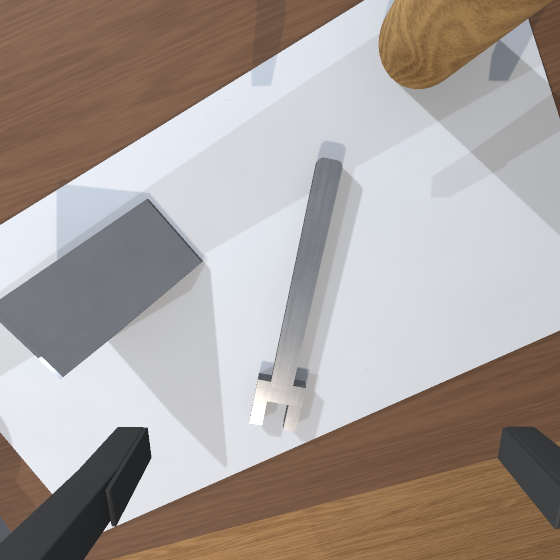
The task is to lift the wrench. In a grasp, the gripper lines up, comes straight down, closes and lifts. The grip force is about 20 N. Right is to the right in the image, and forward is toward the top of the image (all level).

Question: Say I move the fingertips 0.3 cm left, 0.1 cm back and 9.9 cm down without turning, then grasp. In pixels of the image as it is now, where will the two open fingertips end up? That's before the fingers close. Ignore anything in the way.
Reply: (212, 322) and (387, 321)

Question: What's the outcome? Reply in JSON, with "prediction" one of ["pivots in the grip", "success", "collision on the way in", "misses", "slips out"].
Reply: {"prediction": "misses"}

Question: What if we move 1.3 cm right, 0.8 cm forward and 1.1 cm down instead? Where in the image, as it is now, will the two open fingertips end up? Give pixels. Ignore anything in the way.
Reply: (200, 397) and (522, 397)
